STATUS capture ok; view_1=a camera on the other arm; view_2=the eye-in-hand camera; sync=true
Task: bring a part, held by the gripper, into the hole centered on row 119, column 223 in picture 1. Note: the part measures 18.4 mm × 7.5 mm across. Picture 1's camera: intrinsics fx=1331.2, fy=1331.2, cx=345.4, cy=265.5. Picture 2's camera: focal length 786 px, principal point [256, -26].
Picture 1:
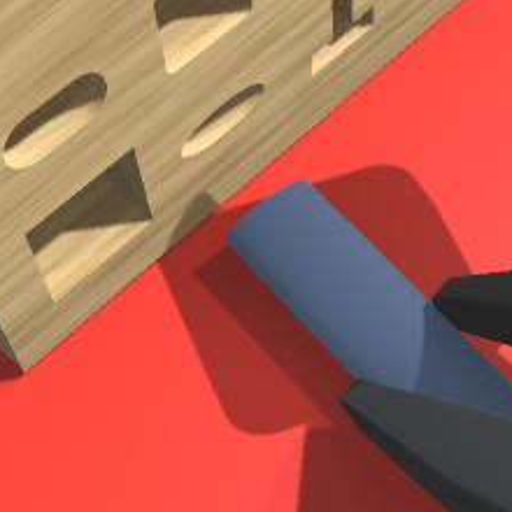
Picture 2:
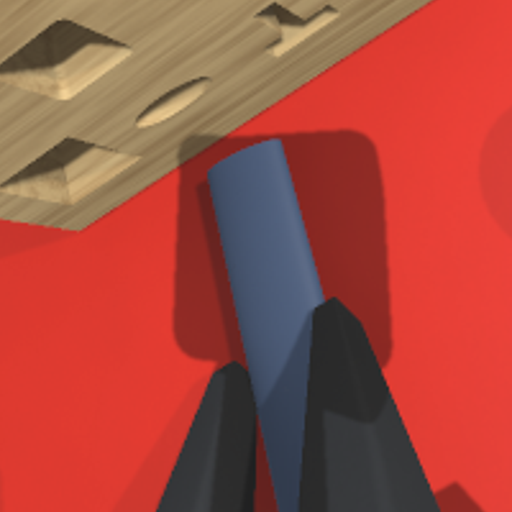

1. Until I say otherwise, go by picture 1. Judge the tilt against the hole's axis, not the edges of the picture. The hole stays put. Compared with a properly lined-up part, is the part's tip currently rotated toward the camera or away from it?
The tip is rotated 2° away from the camera.
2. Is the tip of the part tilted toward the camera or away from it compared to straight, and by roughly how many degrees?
Away from the camera, 2°
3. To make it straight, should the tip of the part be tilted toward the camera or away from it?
The tip should be tilted 2° toward the camera.
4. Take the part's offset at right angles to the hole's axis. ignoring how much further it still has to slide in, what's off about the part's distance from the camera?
it's too far
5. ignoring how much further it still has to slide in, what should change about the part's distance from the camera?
make it closer
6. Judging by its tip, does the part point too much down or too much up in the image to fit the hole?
up
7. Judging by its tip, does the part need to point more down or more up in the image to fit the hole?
down
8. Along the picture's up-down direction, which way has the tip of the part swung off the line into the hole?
Upward
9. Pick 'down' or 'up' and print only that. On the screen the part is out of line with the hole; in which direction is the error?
down
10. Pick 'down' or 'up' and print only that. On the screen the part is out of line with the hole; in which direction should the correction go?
up
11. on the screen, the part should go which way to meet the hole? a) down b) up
b
